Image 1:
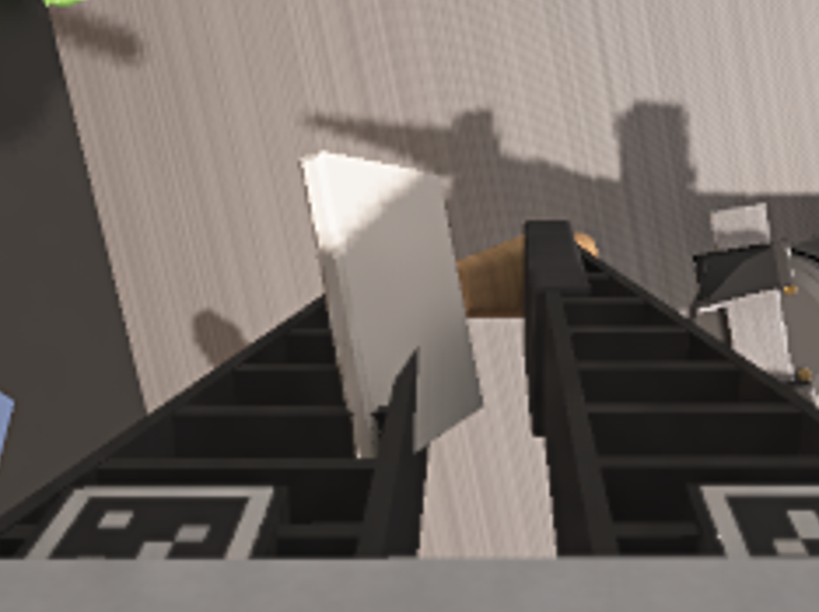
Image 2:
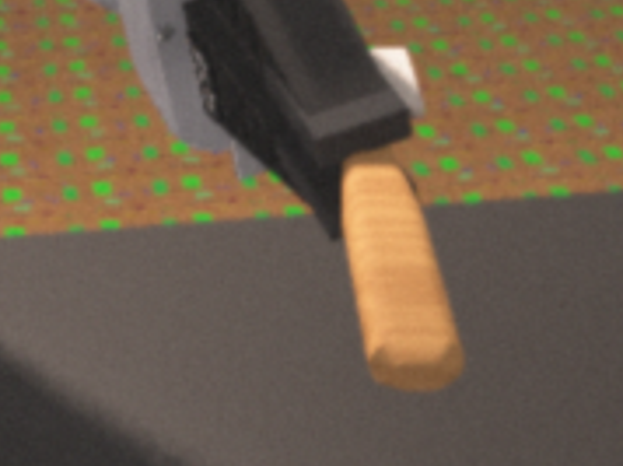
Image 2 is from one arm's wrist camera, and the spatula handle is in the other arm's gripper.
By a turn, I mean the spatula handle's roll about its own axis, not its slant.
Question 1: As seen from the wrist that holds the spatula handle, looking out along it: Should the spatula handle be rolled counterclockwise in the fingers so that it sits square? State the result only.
no

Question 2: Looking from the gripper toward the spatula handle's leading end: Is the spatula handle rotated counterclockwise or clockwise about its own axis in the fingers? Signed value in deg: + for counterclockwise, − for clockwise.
11

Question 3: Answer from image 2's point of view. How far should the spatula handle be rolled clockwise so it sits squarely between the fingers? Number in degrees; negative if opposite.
-11
